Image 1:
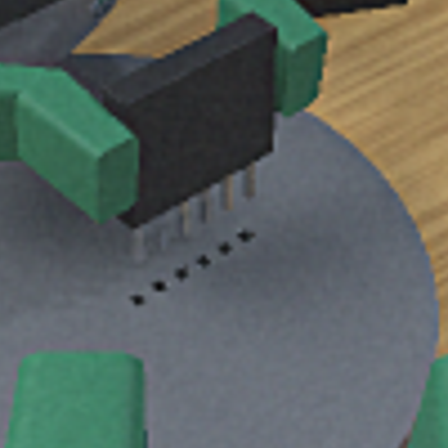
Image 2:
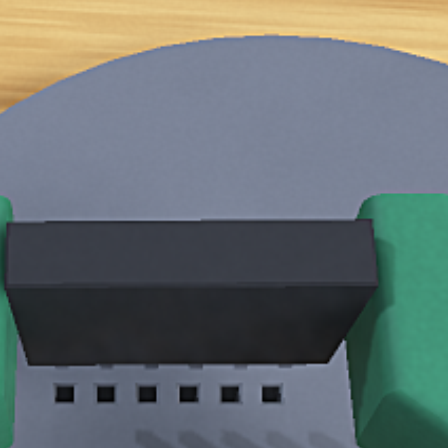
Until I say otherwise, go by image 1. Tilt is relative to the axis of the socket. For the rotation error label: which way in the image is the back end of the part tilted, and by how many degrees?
Left, 5°
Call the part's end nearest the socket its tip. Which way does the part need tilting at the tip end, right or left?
Left
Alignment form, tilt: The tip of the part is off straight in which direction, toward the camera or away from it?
The tip is off straight by 6° toward the camera.
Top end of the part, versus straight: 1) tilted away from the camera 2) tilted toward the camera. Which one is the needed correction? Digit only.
2
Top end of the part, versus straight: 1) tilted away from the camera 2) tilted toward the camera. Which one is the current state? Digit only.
1
